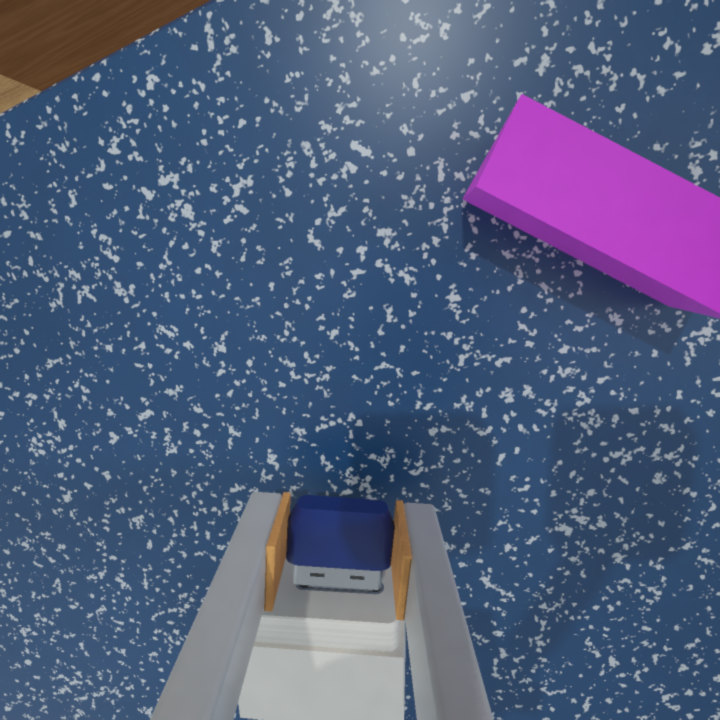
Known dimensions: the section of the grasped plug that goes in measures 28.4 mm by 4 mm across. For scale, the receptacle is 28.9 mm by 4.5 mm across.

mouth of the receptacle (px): [339, 585]
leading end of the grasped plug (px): [336, 583]
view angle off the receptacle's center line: 50°
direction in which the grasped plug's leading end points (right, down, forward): [-0.08, 0.96, 0.25]
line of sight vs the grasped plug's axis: 49°
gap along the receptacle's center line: 9.7 mm
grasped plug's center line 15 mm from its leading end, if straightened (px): [334, 542]
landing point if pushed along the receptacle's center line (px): [338, 608]
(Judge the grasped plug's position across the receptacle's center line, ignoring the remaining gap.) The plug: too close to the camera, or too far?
Too close
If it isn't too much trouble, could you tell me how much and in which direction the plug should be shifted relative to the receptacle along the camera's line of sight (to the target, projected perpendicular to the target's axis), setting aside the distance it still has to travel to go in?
10.3 mm away from the camera
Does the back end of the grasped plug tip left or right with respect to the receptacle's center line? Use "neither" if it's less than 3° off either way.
right
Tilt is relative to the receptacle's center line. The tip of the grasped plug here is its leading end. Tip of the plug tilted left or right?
Left
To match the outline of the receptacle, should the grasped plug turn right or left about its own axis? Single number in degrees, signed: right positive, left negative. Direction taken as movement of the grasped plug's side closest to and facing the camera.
-6
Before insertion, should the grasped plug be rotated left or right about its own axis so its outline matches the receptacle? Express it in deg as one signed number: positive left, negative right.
6
